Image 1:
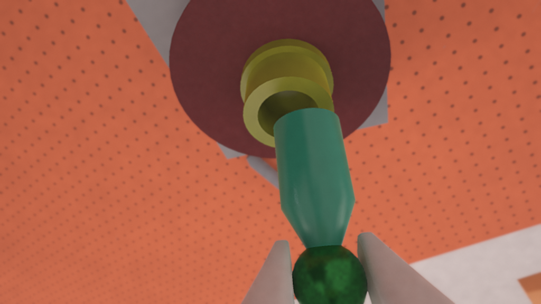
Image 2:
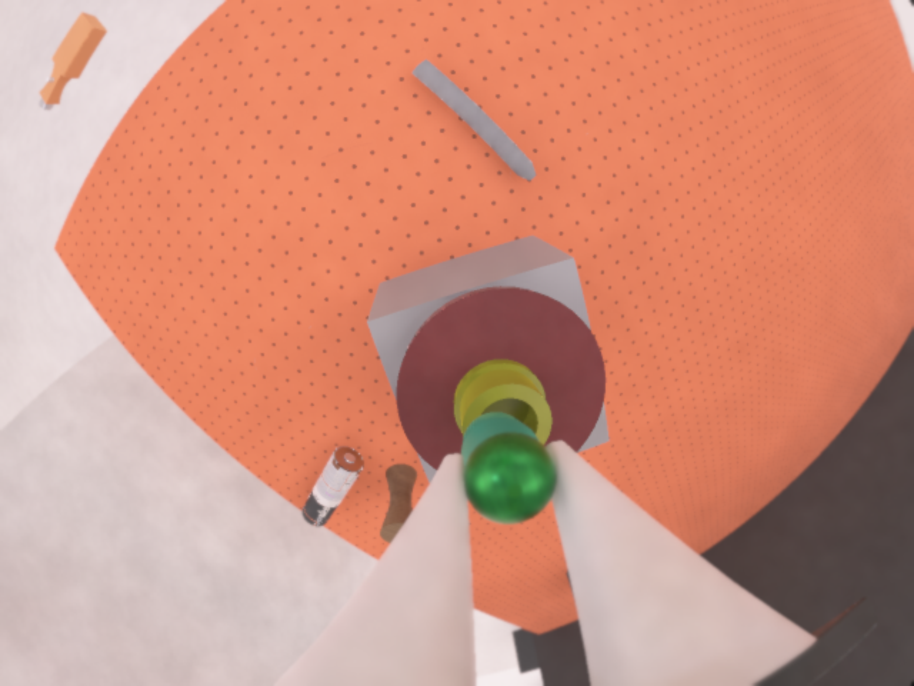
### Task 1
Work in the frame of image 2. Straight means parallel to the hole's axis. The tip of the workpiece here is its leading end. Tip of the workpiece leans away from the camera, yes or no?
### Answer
Yes

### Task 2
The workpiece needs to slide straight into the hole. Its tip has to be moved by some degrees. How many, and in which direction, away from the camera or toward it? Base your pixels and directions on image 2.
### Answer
21 degrees, toward the camera.

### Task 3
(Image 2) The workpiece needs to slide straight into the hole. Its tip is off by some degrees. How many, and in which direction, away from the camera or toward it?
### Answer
21 degrees, away from the camera.

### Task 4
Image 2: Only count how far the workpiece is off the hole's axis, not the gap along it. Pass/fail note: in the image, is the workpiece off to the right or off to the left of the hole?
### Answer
Off to the left

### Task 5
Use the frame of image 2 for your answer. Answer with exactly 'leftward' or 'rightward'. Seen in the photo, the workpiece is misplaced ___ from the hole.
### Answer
leftward

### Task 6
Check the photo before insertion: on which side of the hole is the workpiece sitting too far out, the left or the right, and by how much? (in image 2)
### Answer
The left, 5.1 mm
